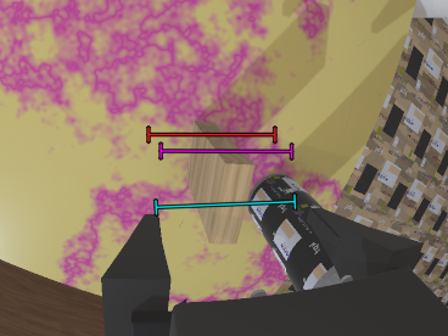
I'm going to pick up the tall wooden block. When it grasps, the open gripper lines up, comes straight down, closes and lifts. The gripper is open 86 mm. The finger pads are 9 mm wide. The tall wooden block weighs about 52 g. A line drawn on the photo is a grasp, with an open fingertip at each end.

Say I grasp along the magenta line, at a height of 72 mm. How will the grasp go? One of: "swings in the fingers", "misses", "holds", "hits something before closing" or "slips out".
holds
